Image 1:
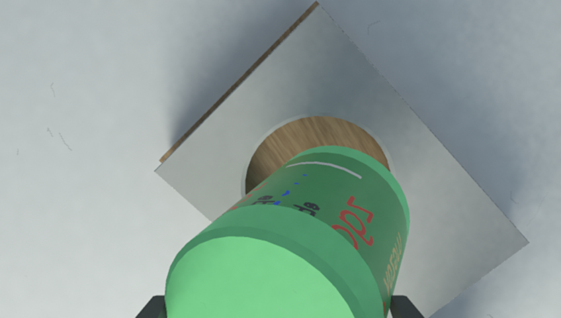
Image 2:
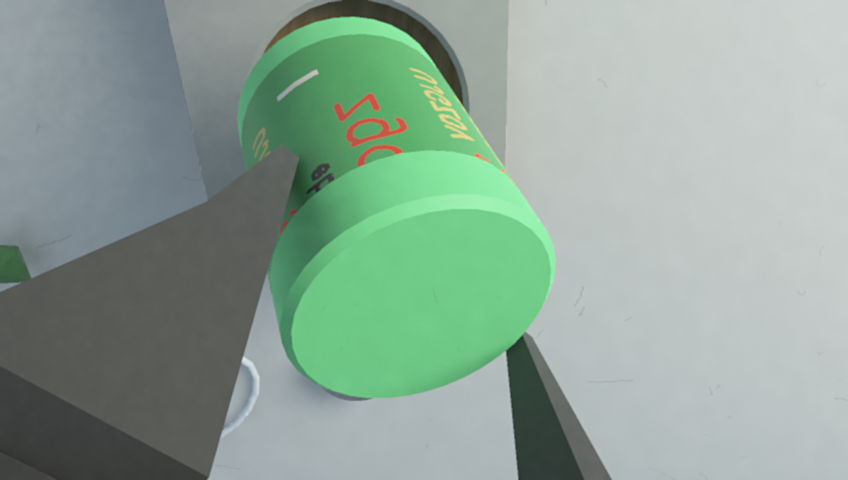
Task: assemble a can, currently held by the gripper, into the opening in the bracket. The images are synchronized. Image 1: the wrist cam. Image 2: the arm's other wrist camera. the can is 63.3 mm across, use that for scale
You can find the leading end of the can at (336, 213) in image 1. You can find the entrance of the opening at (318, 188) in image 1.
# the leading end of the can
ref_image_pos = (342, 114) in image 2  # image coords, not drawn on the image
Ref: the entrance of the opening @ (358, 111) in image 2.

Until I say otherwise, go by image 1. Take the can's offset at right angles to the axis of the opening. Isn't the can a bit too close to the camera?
No
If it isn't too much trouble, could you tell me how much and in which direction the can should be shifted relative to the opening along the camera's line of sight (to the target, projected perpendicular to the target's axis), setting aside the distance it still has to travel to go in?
4 mm toward the camera
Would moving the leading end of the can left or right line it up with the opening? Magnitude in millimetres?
6 mm left
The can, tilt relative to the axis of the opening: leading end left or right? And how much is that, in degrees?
21° right
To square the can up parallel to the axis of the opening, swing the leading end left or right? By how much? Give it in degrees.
21° left
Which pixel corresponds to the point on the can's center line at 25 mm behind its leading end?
(320, 238)
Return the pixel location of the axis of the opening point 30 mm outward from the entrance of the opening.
(324, 214)
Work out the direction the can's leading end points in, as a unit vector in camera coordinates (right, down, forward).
[0.37, -0.30, 0.88]
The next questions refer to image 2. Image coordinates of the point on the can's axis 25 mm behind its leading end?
(361, 160)
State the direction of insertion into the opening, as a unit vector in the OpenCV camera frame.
[-0.02, -0.48, 0.88]
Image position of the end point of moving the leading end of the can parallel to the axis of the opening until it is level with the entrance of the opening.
(348, 94)
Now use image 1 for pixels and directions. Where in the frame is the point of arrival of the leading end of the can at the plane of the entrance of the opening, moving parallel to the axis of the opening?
(331, 193)
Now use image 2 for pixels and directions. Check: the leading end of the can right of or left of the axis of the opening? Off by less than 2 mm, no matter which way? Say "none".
Left
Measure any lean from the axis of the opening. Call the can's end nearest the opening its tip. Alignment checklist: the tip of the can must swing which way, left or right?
right
